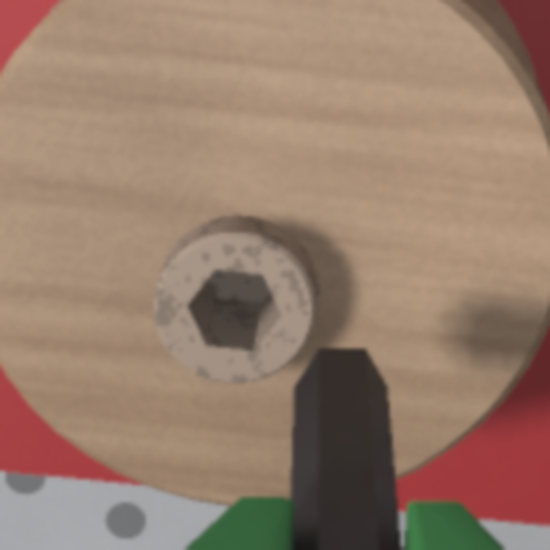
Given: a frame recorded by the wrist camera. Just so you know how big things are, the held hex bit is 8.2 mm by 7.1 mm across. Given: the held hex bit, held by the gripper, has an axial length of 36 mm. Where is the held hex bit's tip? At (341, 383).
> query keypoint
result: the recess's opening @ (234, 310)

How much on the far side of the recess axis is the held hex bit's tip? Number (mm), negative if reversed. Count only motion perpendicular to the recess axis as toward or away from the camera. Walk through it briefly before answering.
Tip at (341, 383), recess at (234, 310)
Gap along the axis ≈ 8.7 mm
Pushed straight in, it lands at (343, 335)
Its miss has a component of 12.1 px further from the camera
Scale that way ≈ 10.03 px/mm
Offset = 12.1 / 10.03 = 1.2 mm
Final answer: 1.2

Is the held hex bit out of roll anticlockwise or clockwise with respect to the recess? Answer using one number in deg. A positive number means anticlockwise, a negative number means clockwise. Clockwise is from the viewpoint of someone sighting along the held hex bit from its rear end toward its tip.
5

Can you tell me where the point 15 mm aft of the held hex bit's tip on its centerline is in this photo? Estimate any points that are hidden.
(343, 484)

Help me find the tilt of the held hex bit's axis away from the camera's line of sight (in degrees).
30

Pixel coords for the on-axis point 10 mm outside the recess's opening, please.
(222, 364)

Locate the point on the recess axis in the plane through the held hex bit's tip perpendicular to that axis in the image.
(224, 357)
